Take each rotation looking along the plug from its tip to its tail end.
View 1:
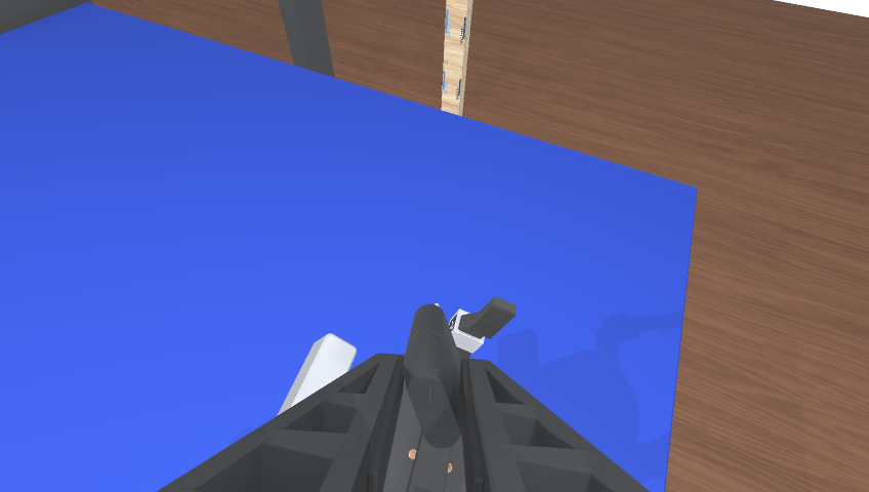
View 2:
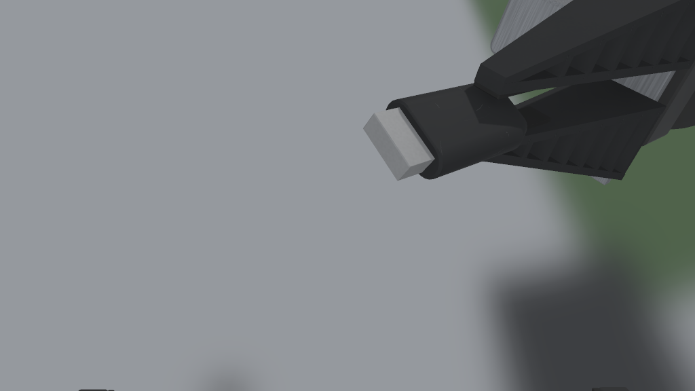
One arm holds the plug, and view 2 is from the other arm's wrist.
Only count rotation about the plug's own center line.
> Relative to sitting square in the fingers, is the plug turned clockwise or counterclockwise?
Clockwise

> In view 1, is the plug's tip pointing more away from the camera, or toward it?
Away

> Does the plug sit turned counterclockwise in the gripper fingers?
No
